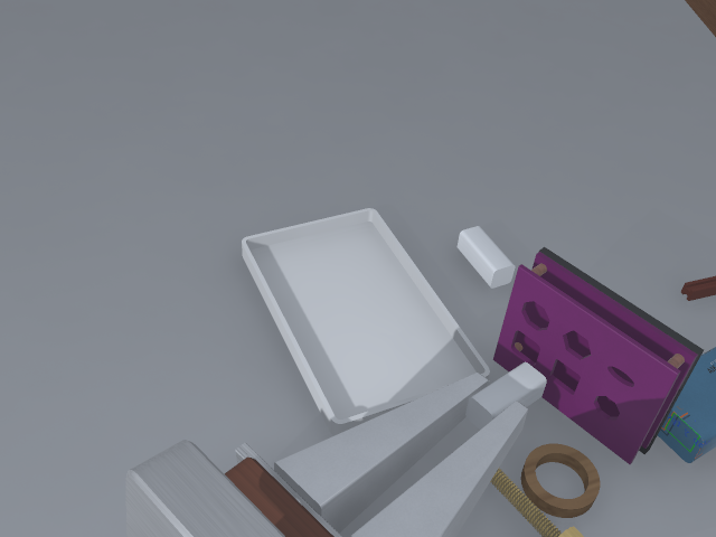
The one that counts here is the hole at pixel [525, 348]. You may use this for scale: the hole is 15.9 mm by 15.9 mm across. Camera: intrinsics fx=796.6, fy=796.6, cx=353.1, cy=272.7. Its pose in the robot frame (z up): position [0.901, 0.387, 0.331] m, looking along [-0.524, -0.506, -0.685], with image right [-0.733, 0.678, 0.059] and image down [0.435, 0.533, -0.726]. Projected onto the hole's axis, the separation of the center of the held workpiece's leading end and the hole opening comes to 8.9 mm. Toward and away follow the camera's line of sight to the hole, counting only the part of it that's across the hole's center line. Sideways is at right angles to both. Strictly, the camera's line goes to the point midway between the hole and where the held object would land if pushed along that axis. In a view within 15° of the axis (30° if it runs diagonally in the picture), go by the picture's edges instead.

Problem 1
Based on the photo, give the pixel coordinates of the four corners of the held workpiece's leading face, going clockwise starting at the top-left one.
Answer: [524, 360], [547, 378], [540, 399], [517, 380]

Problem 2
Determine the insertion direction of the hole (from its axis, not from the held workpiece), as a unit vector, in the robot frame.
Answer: [-1.00, 0.00, 0.00]

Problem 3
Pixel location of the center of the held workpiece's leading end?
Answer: [532, 379]

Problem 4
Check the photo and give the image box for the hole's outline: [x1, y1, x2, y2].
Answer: [510, 328, 541, 367]

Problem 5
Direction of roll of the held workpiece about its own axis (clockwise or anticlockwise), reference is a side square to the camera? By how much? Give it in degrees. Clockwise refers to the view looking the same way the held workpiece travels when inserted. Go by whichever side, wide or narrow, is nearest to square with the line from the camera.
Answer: anticlockwise, 25°

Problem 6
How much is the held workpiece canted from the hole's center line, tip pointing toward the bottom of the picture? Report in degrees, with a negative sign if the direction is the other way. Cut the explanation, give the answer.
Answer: +4

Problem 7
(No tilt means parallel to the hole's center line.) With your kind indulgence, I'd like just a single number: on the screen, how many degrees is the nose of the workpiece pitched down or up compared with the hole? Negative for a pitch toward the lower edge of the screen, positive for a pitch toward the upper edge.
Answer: -4°

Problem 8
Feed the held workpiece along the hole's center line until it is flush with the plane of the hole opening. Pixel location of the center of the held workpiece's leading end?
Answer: [543, 370]

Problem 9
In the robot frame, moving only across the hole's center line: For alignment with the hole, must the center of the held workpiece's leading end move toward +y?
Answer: no

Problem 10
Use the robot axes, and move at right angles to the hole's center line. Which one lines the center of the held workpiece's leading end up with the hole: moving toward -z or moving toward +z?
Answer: +z

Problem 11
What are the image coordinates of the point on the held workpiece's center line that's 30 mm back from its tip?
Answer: [491, 407]

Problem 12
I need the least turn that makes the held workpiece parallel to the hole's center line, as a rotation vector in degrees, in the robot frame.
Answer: [0, 2, 3]

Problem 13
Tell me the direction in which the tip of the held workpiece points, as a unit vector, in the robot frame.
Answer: [-1.00, 0.06, -0.04]

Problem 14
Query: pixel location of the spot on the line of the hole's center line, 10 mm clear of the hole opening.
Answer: [513, 357]
